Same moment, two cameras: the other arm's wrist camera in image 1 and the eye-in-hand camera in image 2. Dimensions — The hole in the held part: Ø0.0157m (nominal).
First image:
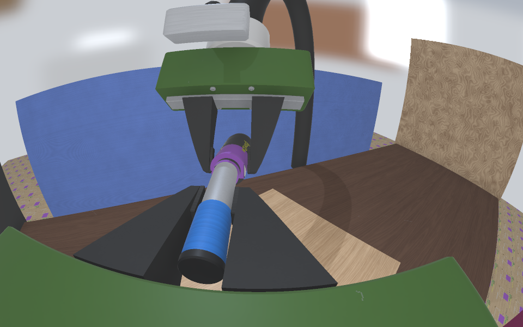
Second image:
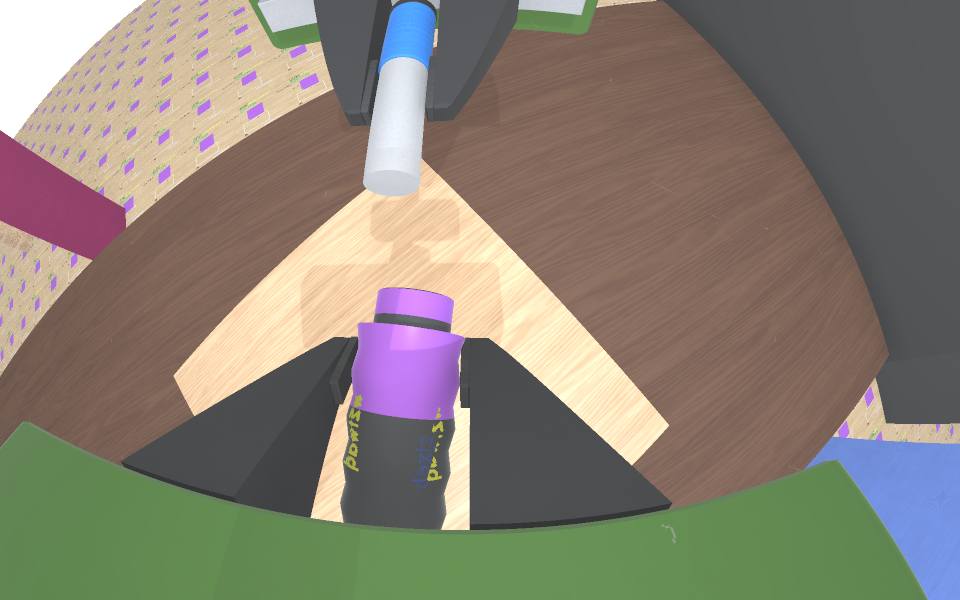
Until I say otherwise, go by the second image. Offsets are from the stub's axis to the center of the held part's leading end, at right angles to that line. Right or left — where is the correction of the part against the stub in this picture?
Left
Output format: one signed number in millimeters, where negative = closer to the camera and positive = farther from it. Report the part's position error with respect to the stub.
16.0
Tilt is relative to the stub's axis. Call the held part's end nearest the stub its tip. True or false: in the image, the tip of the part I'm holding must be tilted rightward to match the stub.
False
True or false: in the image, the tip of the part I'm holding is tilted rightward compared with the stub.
True
